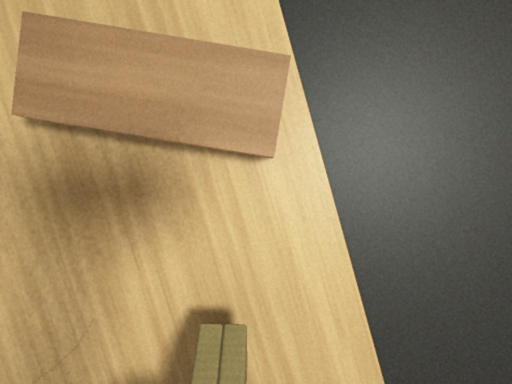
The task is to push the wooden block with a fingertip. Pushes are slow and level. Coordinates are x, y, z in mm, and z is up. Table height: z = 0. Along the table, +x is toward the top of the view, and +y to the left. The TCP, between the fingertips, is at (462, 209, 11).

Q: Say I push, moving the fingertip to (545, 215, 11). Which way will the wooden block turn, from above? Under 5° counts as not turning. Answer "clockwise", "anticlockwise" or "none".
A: anticlockwise

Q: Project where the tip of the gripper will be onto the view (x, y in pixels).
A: (204, 92)

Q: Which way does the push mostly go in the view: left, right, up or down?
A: up

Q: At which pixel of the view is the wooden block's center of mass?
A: (158, 91)

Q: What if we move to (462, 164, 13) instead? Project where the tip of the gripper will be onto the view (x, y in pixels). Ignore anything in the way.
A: (363, 347)

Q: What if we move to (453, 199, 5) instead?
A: (254, 360)
